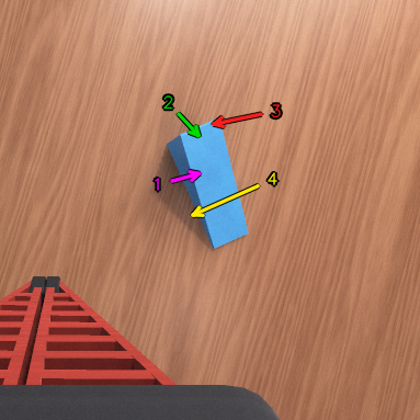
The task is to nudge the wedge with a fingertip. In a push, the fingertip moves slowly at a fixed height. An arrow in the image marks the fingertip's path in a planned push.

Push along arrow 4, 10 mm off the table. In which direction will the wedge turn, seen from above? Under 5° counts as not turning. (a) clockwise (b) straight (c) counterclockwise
a
